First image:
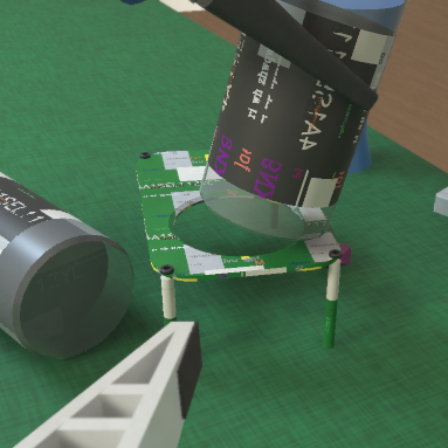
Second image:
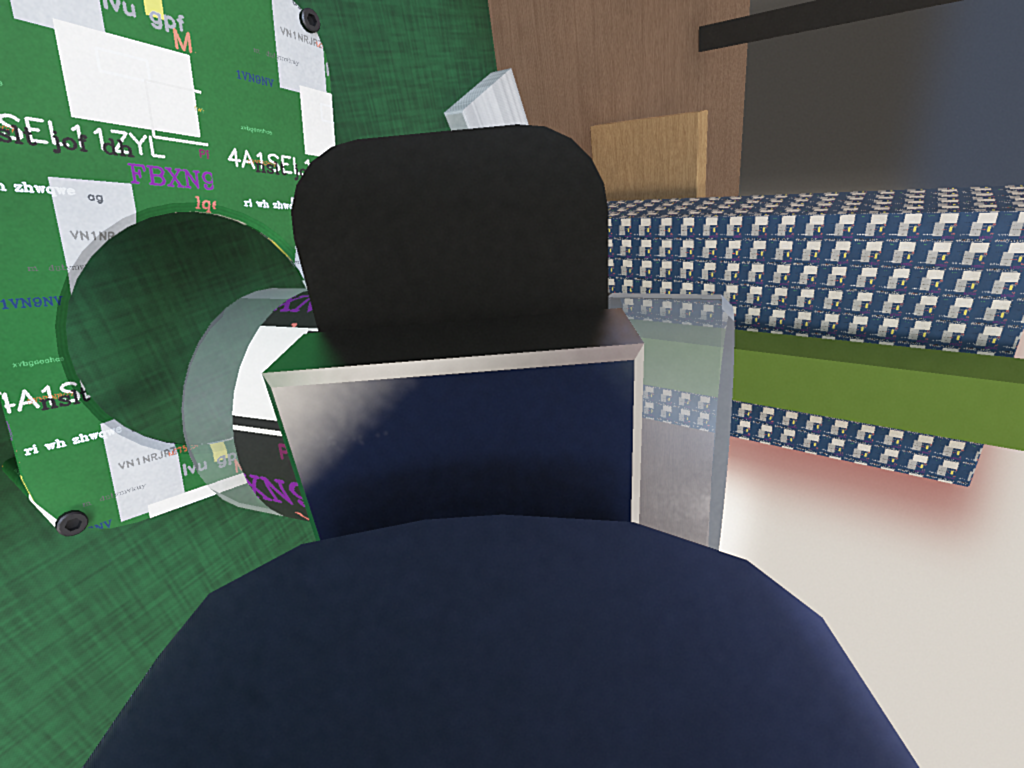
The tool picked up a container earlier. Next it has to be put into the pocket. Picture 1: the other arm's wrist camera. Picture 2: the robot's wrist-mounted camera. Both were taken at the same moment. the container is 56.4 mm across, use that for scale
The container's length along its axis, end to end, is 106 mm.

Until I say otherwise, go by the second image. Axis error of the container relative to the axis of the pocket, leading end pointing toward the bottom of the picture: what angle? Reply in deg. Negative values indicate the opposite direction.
9
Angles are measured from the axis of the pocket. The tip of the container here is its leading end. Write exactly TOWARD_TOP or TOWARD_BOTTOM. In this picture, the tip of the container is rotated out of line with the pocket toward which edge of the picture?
TOWARD_BOTTOM
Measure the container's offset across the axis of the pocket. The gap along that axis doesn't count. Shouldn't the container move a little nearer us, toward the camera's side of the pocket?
Yes
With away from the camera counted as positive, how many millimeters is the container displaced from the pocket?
14 mm
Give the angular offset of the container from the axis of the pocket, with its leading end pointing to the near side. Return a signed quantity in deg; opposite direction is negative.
14
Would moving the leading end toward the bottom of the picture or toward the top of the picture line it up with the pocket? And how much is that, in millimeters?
12 mm up
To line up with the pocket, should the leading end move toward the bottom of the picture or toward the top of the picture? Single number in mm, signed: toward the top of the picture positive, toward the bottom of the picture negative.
12
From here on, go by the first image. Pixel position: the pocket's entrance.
[239, 221]
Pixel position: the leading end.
[263, 211]
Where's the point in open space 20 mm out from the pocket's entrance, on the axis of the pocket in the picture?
[239, 180]
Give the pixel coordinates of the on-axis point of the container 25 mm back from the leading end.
[280, 156]
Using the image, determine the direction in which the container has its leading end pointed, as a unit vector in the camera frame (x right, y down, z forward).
[-0.32, 0.85, 0.41]
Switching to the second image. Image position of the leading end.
[278, 398]
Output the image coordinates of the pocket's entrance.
[216, 333]
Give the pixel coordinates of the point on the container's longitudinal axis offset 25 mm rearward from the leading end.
[359, 407]
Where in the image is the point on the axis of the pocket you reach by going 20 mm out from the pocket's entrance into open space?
[257, 342]
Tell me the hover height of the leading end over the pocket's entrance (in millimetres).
13
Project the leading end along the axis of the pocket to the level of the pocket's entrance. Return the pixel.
[253, 389]
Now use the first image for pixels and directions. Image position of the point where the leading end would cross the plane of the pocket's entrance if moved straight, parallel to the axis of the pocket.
[263, 237]
